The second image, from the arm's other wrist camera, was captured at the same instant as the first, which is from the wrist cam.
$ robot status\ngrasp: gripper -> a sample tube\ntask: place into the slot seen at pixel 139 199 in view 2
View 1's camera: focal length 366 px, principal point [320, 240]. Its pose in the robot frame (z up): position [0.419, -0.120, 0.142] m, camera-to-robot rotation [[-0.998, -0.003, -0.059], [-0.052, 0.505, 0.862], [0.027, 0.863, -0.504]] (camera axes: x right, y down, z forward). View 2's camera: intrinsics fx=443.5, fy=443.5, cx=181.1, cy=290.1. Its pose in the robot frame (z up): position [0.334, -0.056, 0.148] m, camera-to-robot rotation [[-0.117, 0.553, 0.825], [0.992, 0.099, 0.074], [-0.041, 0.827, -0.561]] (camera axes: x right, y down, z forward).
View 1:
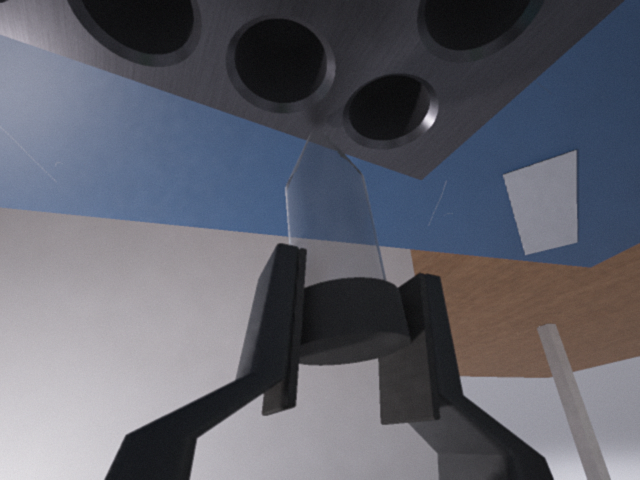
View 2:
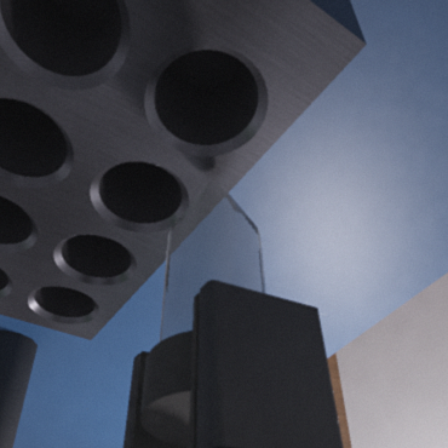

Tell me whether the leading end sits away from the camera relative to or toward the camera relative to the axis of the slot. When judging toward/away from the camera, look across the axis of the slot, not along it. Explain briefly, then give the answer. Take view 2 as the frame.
View 2: leading end at [213, 190], slot at [139, 199]
View 1: leading end at [317, 137], slot at [281, 70]
Let g be the gap along the axis, d the offset away from view 2's camera, and s the offset to the right in view 2
s ≈ 19.6 mm
In view 2 it looks -5.3 mm out along the axis: 0.71 g + 0.7 d - 0.08 s = -5.3
In view 1 it looks 11.6 mm across the axis (right is positive): -0.99 d + 0.13 s = 11.6
Solving: g = 3.8 mm, d = -9.1 mm
Answer: Toward

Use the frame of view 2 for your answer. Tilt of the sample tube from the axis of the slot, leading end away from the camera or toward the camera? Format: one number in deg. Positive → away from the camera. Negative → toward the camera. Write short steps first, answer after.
Leading end at [213, 190]
20 mm back along its center line: [213, 245]
If it were straight, that would be at [213, 249]
The difference has a component of 4.4 px toward the camera
At about 2.79 px/mm, that's 4.4 / 2.79 = 1.6 mm
Its tail end leans asin(1.6 / 20) = 5° that way, so its leading end points away from the camera
Answer: 5

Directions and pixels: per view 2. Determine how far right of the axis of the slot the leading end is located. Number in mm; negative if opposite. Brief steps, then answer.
Leading end at [213, 190], slot at [139, 199]
Gap along the axis ≈ 3.7 mm
Pushed straight in, it lands at [213, 180]
Its miss has a component of 72.0 px right
Scale that way ≈ 3.68 px/mm
Offset = 72.0 / 3.68 = 19.6 mm
Answer: 19.6

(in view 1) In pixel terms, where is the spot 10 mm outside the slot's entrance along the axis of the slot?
[280, 96]

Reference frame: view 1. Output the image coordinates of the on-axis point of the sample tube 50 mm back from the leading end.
[340, 294]

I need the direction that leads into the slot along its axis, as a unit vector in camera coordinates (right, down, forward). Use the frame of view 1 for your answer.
[-0.03, -0.86, 0.50]

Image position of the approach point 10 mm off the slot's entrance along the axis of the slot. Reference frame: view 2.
[136, 226]

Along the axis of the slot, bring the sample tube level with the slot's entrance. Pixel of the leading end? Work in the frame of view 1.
[317, 128]

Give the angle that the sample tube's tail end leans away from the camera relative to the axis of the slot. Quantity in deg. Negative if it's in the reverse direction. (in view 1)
0
